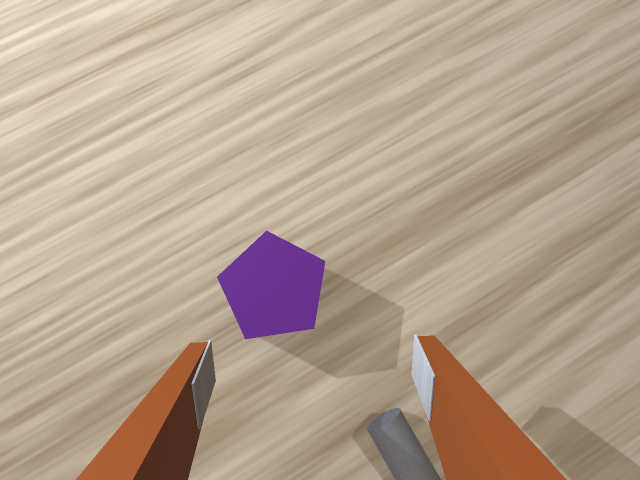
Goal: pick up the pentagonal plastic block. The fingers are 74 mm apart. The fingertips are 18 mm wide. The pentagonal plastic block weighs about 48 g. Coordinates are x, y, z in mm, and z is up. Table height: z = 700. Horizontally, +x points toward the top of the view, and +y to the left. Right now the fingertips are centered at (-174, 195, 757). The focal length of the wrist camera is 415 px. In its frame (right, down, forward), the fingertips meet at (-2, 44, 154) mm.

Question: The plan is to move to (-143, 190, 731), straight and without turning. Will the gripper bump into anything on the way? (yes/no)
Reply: yes
